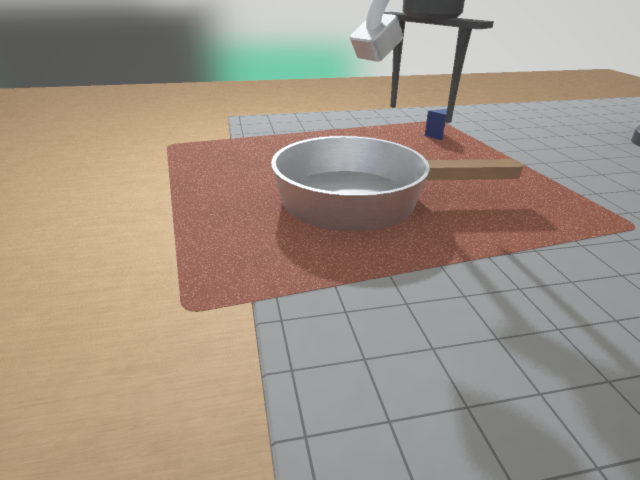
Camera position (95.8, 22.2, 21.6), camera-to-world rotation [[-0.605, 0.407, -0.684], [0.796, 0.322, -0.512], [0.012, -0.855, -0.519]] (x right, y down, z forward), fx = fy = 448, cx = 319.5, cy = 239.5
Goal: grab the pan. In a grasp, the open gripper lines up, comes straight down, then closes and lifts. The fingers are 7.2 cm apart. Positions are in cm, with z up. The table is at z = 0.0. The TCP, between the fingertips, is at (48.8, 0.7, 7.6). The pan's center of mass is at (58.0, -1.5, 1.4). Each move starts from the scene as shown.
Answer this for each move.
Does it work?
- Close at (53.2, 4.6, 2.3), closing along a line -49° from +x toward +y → No.
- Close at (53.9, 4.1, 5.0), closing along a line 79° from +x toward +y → No.
